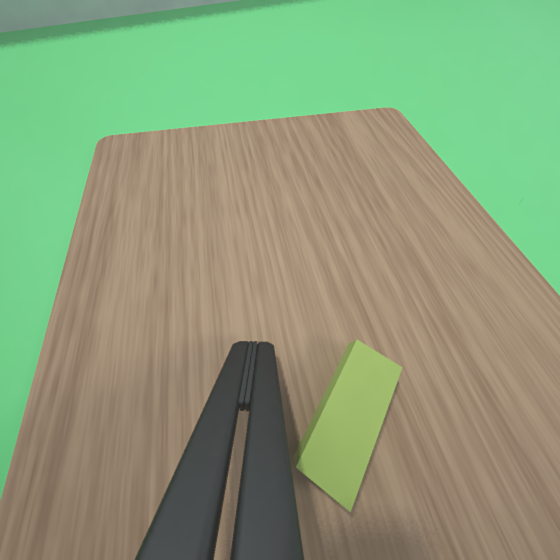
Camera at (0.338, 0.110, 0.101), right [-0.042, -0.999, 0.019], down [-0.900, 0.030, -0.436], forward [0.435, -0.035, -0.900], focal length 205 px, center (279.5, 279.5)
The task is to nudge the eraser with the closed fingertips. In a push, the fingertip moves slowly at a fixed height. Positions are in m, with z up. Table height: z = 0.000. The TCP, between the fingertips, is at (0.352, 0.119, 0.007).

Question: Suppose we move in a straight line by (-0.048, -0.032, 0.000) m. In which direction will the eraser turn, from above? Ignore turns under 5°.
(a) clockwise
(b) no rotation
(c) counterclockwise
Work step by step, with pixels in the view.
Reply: The push goes from (253, 344) to (346, 483).
In the view, it goes mostly down.
The center of mass is at (349, 410).
The push's line passes left of the center of mass.
Pushing down, left of the center of mass, turns it counterclockwise.
Answer: c

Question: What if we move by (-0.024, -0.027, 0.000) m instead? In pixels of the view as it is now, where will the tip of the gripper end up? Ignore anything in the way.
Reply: (322, 406)

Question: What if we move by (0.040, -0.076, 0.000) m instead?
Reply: (396, 262)
